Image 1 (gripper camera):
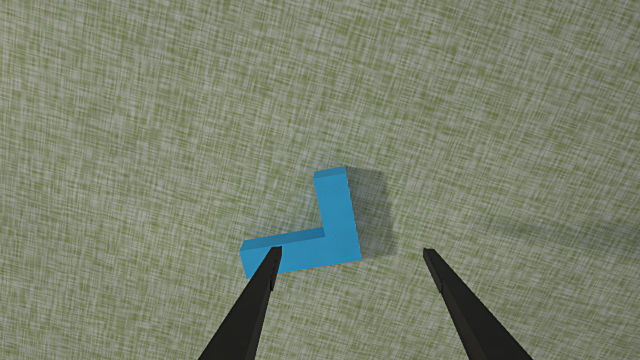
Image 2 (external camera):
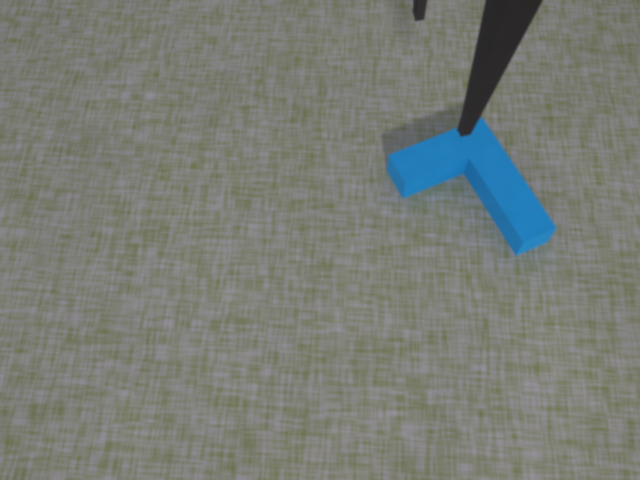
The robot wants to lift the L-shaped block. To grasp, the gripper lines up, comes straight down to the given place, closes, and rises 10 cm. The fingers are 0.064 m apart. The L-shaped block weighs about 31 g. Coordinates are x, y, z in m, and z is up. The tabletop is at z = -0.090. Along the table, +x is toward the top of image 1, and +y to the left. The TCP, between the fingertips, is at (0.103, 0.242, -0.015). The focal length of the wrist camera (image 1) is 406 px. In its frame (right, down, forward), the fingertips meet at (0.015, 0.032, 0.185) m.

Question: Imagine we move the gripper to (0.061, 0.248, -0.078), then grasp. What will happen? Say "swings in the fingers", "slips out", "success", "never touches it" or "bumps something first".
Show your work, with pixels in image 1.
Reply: Open fingertips: (285, 264) and (386, 265)
Their height above the table: 0.012 m
Way in: a finger hits the L-shaped block at (283, 270).
Answer: bumps something first
